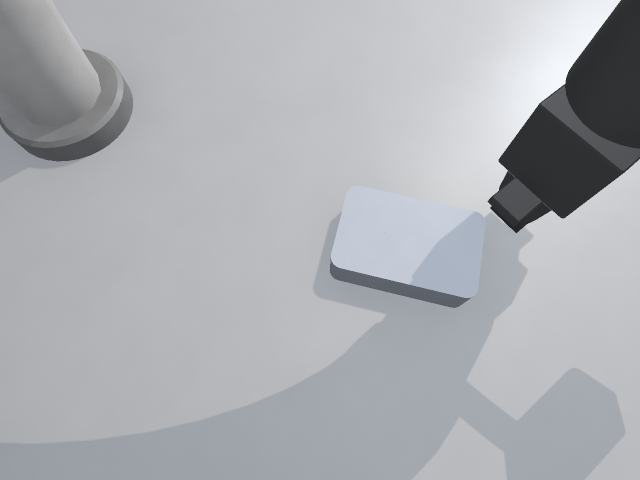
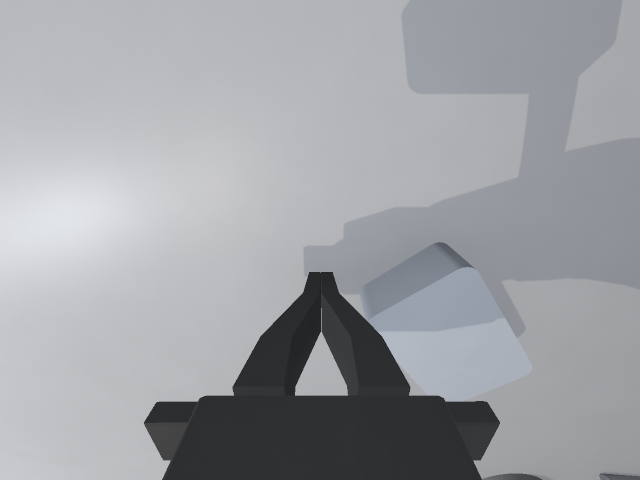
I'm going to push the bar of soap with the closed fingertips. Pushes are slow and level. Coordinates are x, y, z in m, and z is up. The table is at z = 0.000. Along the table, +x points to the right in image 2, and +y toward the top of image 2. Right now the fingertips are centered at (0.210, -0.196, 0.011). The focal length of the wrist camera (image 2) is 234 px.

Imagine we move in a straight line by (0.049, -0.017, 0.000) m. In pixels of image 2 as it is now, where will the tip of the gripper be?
(407, 315)

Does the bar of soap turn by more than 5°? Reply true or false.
false

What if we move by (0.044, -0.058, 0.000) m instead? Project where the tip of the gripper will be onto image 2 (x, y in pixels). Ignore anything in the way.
(390, 365)
